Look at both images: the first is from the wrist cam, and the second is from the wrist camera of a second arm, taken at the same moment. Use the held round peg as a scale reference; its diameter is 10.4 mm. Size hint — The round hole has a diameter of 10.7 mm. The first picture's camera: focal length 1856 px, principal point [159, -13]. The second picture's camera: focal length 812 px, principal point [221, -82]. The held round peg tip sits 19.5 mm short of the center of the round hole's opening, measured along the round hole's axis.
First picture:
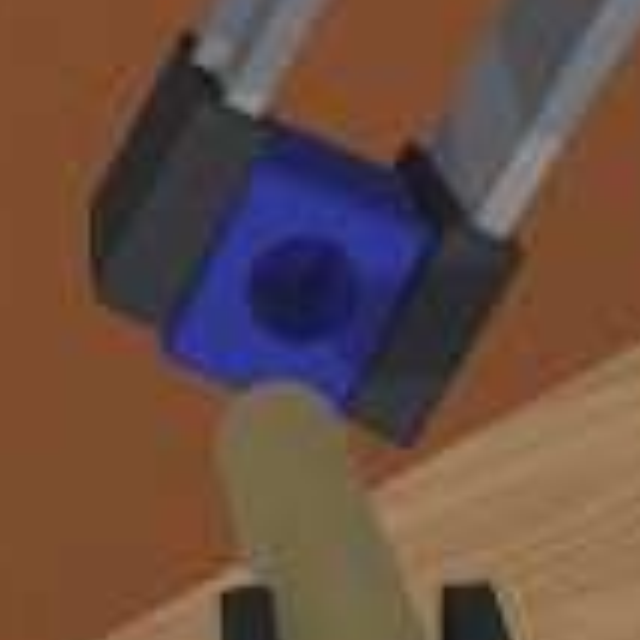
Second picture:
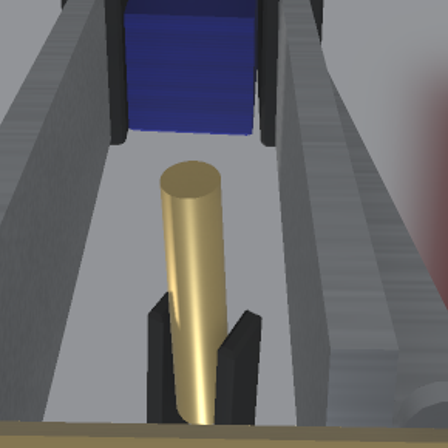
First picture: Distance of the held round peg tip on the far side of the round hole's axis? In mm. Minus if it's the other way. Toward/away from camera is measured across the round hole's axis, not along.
3.7
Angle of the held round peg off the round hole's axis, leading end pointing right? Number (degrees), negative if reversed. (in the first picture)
-2
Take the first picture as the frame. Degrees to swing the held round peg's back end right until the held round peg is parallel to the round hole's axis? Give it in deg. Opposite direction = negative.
-2
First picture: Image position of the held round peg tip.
[278, 438]
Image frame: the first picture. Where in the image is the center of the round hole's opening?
[304, 290]
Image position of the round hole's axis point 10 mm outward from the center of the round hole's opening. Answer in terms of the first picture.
[318, 334]
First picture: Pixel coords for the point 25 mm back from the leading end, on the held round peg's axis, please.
[332, 604]
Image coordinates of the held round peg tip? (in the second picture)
[190, 179]
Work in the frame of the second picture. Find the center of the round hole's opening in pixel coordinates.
[197, 100]
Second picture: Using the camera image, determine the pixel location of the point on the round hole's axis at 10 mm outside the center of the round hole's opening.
[197, 155]
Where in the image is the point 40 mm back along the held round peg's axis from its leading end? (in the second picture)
[201, 361]
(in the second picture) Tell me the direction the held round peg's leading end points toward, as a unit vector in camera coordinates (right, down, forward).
[-0.04, -0.95, -0.32]
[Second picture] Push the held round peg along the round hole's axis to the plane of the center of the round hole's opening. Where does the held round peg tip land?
[188, 78]
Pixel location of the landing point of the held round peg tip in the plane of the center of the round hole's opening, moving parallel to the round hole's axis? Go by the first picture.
[255, 342]
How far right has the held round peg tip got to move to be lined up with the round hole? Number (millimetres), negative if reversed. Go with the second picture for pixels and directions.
1.2
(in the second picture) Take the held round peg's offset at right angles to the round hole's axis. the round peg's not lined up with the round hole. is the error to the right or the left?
to the left
